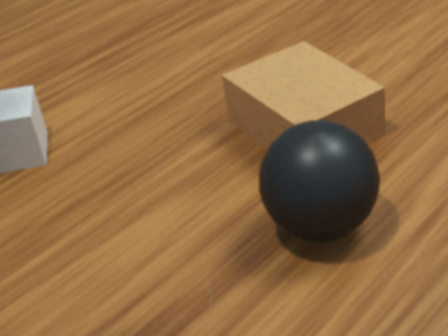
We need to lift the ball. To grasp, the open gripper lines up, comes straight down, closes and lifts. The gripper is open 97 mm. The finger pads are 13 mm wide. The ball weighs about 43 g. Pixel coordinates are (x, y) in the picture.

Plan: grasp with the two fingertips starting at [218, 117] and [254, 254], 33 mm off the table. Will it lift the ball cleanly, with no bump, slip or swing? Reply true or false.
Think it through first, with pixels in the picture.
Way in: clear.
Between the pads: nothing. They close 4 mm to the side of it.
Answer: false
